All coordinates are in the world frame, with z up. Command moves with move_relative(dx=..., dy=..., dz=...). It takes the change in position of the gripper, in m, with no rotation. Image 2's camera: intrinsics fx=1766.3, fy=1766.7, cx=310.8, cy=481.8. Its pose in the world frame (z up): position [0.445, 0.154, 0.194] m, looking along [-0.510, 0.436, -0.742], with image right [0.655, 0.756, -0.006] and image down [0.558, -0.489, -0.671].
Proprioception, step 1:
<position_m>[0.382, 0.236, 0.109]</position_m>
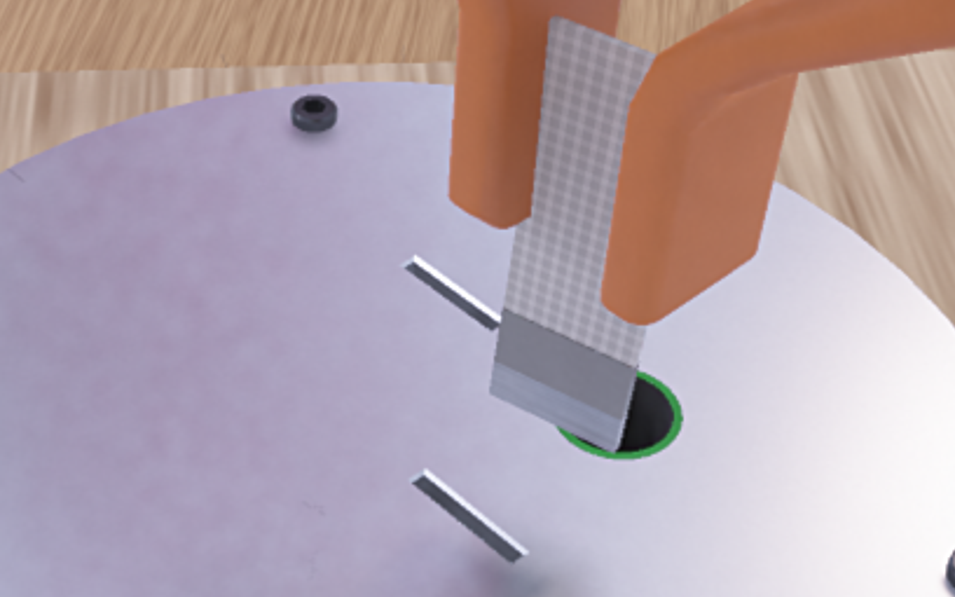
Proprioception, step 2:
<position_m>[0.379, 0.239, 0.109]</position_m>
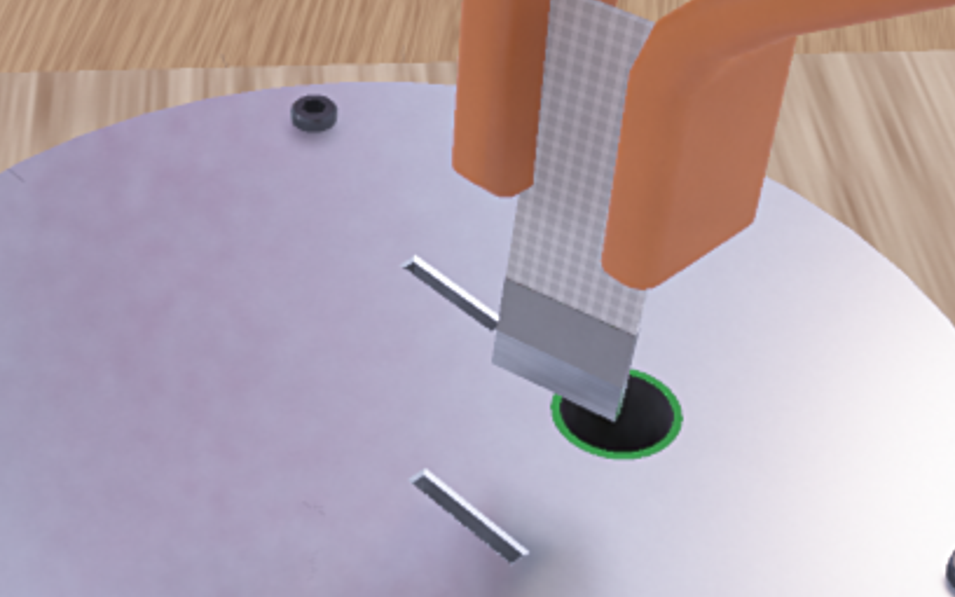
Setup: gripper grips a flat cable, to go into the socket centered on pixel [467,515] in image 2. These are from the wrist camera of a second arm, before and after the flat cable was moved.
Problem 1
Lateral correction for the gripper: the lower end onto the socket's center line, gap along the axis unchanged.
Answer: move_relative(dx=0.000, dy=-0.010, dz=0.000)

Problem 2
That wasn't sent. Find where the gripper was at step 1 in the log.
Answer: [0.382, 0.236, 0.109]
